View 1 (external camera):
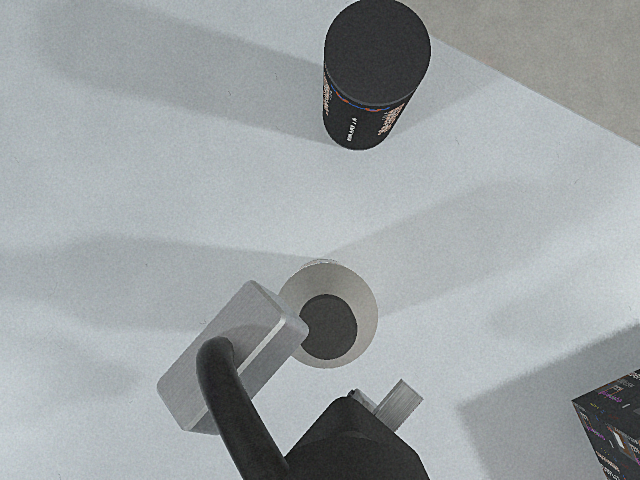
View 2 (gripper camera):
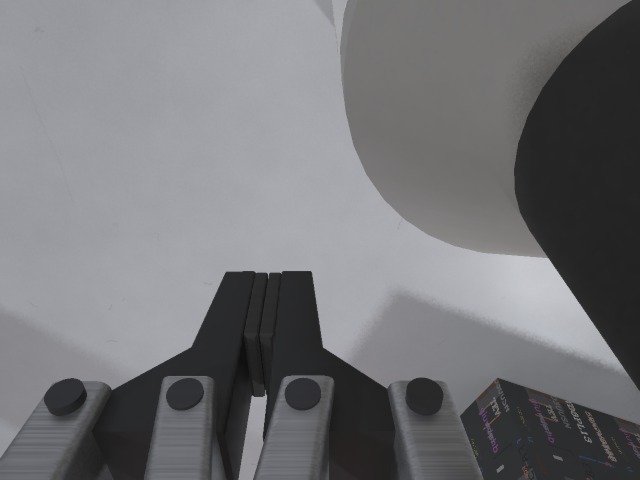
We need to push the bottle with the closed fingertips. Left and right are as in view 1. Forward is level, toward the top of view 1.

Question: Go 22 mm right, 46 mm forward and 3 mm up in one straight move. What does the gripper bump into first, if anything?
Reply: The bottle
